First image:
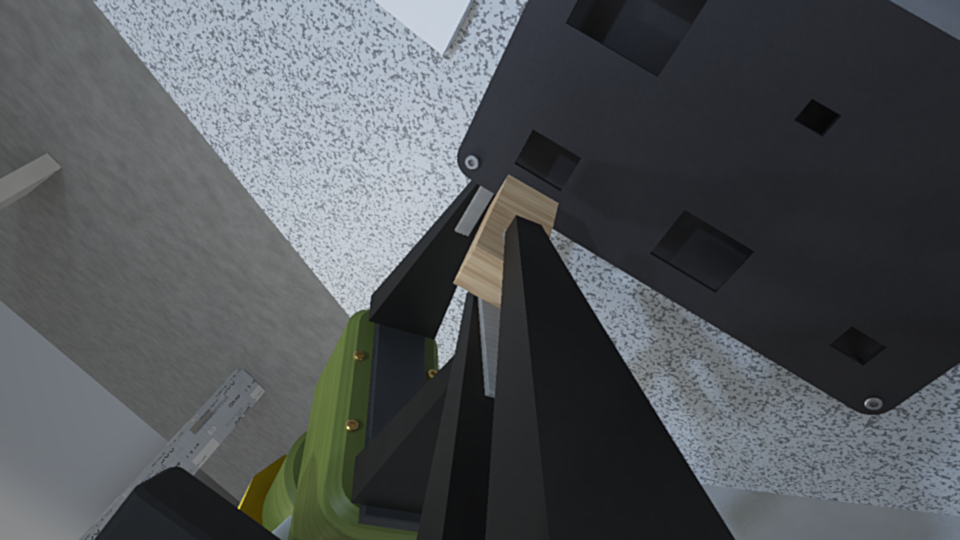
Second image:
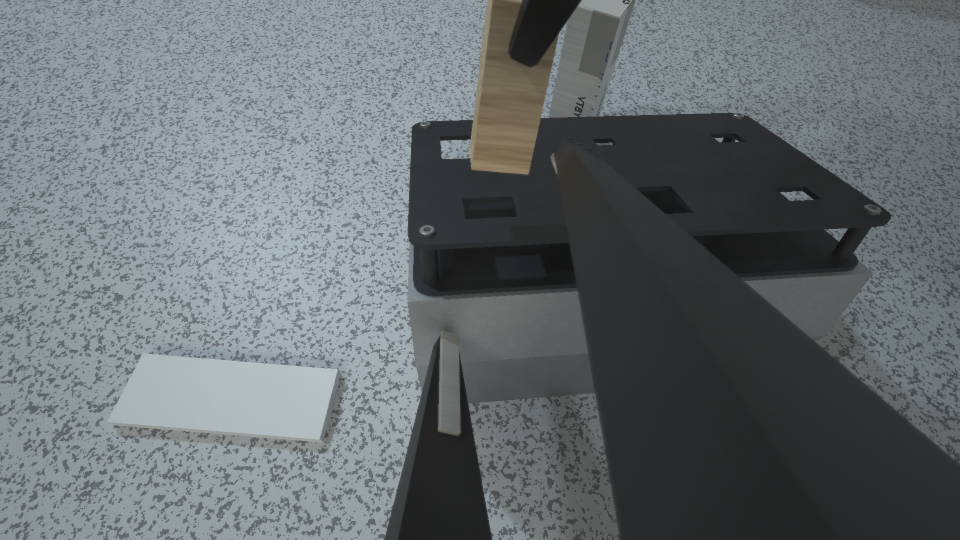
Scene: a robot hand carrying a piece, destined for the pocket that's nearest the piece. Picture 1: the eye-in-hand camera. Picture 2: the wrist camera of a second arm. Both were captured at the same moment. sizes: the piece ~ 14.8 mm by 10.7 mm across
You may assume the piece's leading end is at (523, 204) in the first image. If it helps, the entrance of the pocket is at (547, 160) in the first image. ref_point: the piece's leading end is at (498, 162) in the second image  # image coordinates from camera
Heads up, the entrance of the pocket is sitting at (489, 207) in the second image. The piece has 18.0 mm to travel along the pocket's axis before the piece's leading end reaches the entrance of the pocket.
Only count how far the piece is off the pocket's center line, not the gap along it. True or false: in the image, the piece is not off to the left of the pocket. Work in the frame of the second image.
True

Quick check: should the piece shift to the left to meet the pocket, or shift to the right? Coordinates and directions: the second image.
It should shift to the left.

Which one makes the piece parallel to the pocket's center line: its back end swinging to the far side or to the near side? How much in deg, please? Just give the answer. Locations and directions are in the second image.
1° to the near side

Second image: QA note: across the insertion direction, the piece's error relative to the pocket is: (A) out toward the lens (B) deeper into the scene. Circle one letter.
A

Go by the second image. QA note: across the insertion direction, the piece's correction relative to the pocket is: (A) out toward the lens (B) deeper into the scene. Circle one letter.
B

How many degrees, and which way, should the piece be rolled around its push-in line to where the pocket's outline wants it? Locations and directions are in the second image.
2° counterclockwise.

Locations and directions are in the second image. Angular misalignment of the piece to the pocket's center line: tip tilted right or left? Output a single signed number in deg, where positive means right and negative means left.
-7
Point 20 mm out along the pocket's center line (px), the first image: (530, 184)
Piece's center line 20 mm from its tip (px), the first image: (510, 241)
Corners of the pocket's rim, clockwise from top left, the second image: (462, 198), (512, 196), (518, 216), (465, 219)
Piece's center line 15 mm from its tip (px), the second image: (507, 106)
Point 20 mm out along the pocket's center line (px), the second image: (491, 144)
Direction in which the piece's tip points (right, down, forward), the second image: [-0.13, 0.76, 0.64]
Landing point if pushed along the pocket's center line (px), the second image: (495, 219)
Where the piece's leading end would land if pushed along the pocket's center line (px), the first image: (538, 182)
